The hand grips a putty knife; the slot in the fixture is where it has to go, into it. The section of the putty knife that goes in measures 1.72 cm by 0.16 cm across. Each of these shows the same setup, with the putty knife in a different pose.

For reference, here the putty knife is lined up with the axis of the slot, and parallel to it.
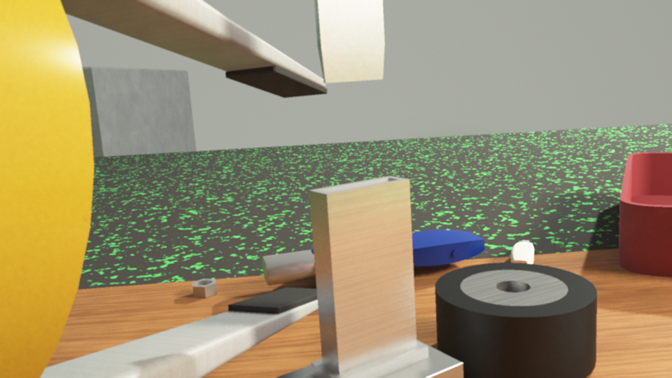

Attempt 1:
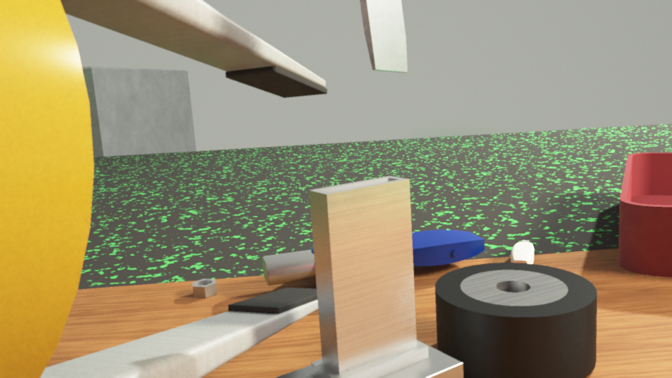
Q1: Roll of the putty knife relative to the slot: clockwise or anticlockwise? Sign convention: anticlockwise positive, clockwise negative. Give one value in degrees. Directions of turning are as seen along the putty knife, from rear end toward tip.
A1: 26
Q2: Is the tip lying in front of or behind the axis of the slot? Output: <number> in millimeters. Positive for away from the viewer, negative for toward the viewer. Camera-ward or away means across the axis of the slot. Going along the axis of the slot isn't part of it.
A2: -4.7
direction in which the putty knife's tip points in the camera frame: [0.14, 0.99, 0.07]

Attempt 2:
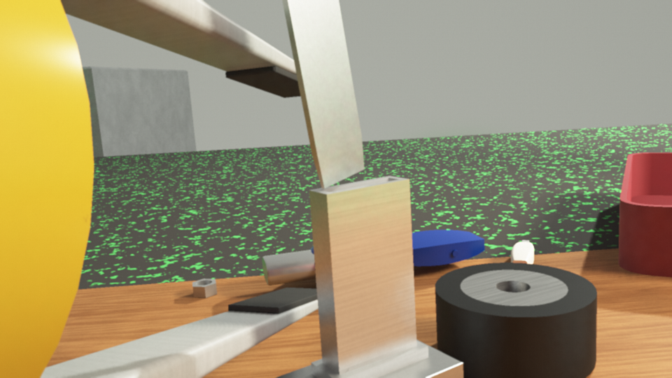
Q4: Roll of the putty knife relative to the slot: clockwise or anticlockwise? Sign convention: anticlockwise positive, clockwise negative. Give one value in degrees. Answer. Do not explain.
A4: 19
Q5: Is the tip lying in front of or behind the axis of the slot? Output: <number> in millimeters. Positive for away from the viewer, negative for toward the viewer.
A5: 0.7
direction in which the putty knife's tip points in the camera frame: [0.18, 0.95, 0.24]

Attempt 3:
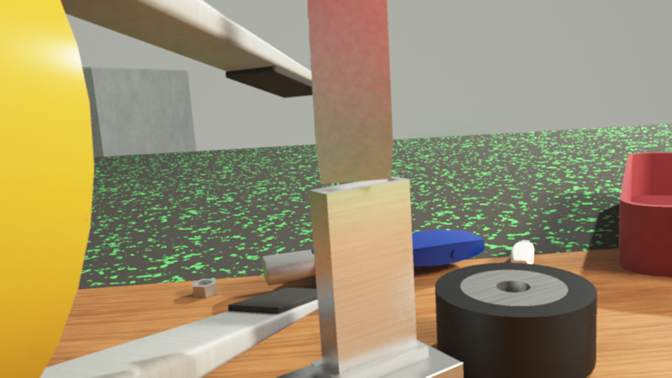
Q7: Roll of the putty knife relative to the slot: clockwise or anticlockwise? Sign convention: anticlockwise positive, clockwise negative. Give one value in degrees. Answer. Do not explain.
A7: -25
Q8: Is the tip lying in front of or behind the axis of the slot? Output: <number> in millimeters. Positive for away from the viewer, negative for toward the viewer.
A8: -5.7
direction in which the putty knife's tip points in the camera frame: [0.06, 0.99, 0.15]

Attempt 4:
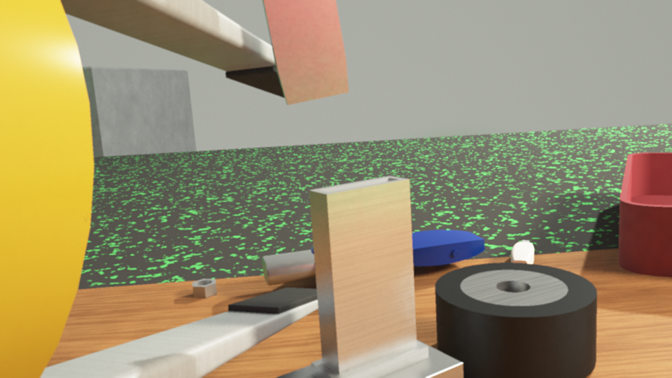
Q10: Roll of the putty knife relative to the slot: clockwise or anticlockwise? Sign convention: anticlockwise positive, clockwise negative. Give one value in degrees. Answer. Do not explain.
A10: -15
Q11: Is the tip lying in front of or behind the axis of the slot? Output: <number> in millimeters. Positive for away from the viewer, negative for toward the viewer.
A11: 9.1
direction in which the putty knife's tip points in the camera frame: [0.18, 0.96, 0.22]
